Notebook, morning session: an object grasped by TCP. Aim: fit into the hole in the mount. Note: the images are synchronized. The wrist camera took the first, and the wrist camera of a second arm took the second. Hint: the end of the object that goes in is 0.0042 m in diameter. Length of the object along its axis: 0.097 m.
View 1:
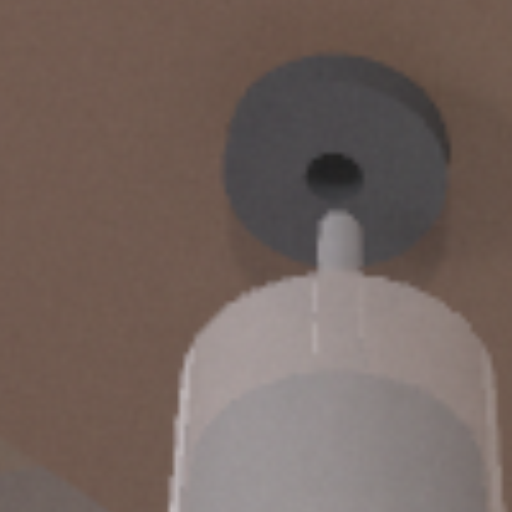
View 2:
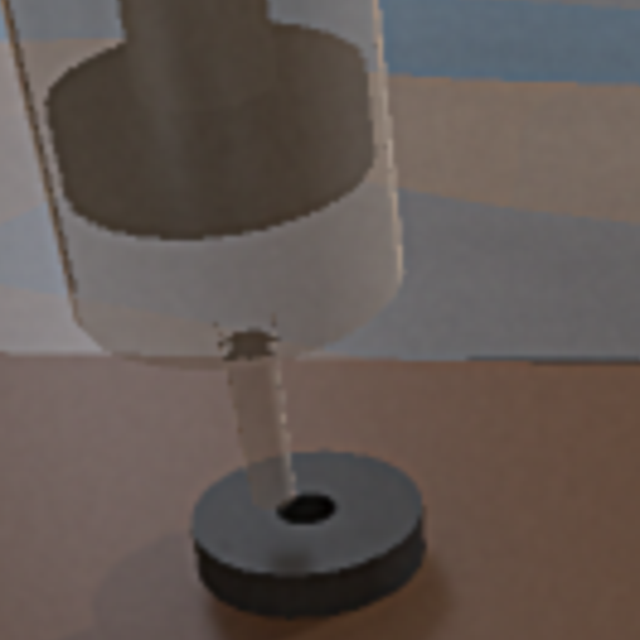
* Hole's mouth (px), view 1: (334, 177)
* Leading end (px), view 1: (339, 226)
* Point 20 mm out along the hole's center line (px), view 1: (313, 327)
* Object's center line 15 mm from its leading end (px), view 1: (338, 350)
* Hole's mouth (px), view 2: (306, 509)
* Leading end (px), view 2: (273, 497)
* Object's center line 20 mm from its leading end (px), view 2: (237, 275)
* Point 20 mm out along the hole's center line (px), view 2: (282, 282)
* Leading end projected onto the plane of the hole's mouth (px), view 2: (276, 524)
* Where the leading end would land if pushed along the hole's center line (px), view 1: (342, 208)

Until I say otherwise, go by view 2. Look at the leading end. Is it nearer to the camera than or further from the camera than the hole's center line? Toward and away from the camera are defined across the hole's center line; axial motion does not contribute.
Nearer

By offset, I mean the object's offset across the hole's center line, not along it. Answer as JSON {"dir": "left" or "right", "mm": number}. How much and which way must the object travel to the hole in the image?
{"dir": "right", "mm": 2.5}

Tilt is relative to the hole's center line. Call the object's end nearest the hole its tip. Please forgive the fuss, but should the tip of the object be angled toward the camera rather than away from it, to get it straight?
Yes

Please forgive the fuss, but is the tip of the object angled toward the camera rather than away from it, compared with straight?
No

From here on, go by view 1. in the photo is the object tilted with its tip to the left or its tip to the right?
left

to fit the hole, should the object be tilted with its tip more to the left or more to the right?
right
